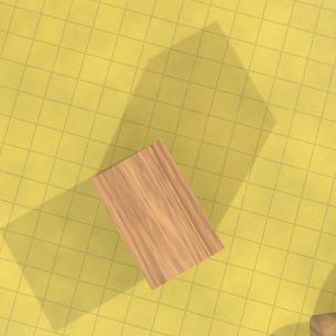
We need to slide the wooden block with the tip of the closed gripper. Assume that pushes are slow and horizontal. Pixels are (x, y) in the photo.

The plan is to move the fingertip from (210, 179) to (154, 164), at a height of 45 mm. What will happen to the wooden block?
It slides, and turns counterclockwise by about 25° (seen from above).
